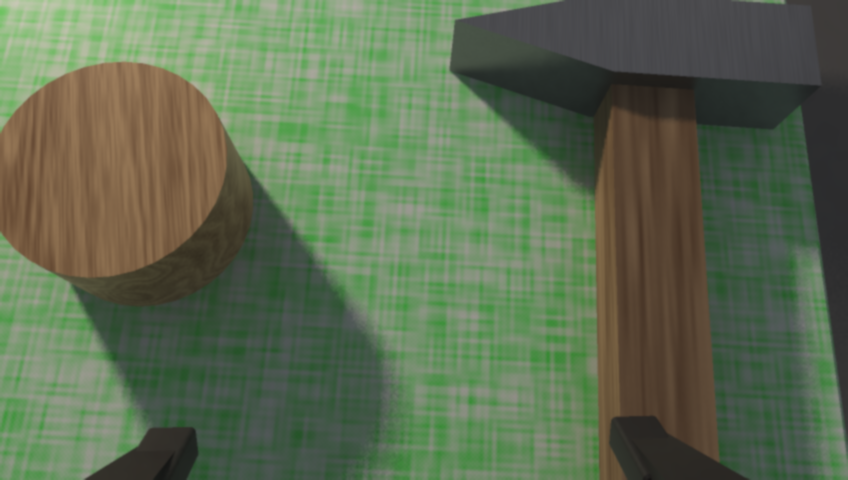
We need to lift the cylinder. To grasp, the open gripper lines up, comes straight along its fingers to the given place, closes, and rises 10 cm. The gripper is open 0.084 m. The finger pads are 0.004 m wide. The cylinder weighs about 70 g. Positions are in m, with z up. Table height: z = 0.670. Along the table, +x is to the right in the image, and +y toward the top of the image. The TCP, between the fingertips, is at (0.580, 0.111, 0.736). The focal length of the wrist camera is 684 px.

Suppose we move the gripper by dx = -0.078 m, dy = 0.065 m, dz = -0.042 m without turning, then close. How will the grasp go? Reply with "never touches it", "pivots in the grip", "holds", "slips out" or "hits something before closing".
holds

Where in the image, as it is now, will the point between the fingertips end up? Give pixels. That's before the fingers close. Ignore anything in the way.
(136, 208)

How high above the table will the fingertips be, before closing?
0.024 m
